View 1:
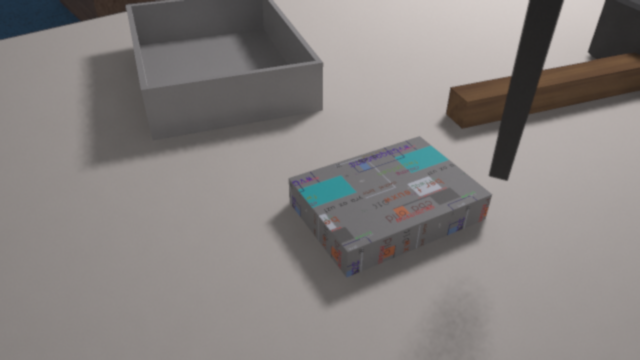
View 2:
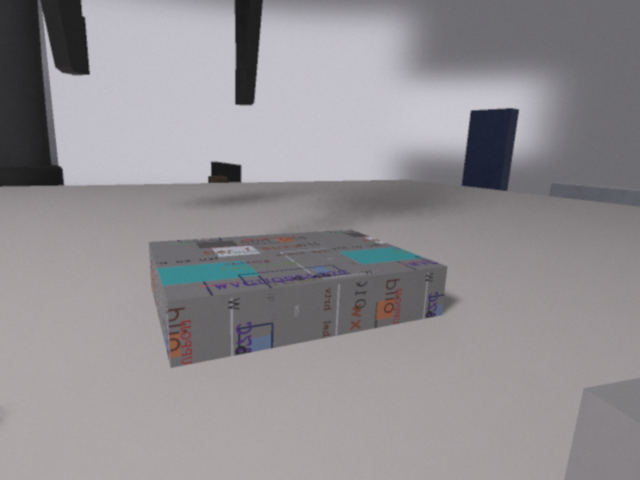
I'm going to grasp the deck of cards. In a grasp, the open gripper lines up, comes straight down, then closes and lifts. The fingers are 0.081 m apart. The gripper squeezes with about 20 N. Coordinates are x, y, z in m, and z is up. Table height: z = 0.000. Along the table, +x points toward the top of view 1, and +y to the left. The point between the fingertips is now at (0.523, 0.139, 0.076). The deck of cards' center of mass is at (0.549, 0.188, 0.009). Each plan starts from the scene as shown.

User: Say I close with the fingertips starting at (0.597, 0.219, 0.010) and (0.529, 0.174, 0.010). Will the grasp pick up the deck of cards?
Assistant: No.

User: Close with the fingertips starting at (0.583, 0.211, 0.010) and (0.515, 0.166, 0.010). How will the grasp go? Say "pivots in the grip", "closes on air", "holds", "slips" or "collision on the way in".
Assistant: holds

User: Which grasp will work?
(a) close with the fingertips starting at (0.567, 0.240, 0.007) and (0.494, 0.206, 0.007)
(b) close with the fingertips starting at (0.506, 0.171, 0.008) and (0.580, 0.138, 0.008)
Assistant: (a)

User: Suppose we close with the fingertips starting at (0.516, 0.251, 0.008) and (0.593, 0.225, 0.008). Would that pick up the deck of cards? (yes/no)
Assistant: no

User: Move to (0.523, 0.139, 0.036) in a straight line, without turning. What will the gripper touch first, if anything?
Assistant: Nothing

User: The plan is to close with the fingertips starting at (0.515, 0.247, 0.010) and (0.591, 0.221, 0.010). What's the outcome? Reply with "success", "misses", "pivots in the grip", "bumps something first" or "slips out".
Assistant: slips out
